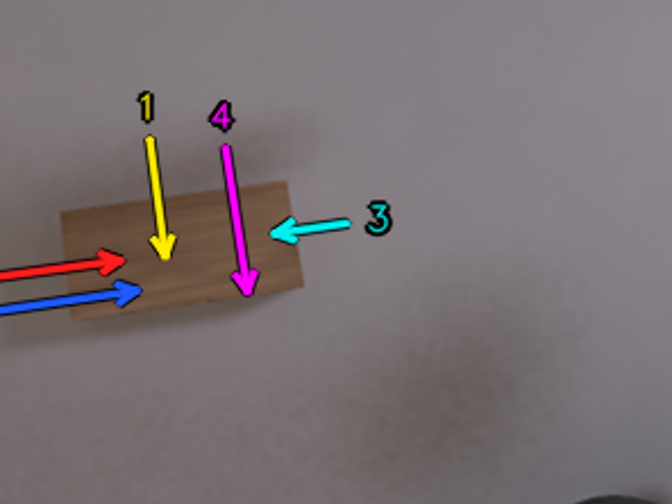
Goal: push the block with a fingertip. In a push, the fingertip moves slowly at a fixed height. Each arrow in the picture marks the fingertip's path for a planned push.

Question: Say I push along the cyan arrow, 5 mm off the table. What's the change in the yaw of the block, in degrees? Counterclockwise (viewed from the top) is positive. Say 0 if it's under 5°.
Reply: 0
